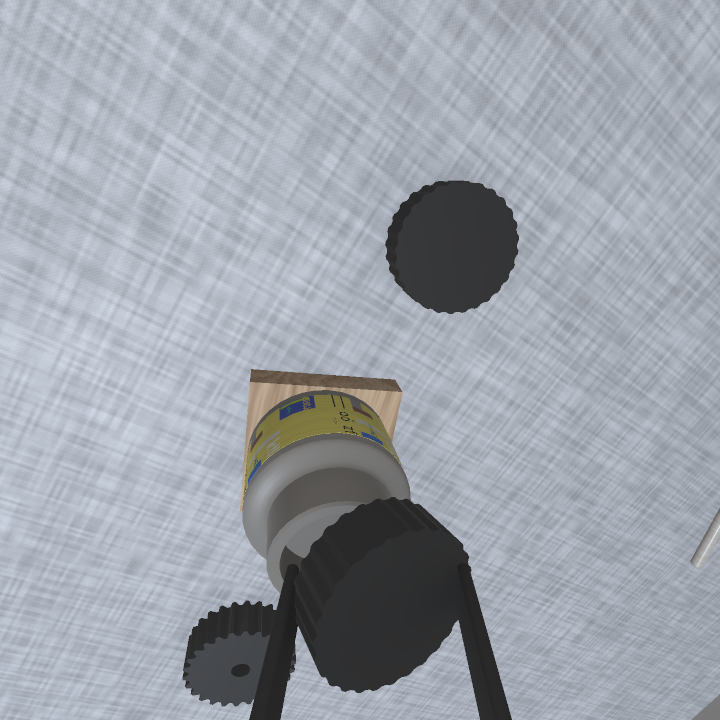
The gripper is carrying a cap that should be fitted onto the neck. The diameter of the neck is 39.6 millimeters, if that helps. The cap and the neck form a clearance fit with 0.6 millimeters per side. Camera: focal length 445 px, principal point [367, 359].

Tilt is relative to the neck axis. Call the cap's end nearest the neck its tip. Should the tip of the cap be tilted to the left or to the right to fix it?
The tip should be tilted to the right.
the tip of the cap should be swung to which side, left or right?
right
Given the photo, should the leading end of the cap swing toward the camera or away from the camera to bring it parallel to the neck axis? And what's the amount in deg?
Toward, 3°
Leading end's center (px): [371, 572]
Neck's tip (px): [337, 559]
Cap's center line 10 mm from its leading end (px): [389, 598]
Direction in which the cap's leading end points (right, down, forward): [-0.47, -0.25, 0.85]
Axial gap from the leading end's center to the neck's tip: 7.8 mm
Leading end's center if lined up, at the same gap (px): [341, 582]
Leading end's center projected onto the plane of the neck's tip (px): [365, 550]
